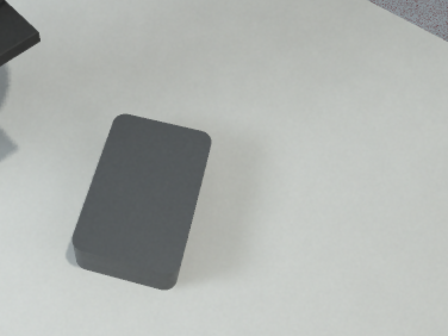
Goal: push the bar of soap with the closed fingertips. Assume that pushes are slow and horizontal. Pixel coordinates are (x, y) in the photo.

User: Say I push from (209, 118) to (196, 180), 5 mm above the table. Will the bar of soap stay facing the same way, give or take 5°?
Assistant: No.

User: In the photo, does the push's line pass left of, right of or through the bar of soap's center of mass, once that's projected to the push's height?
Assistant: Right of it
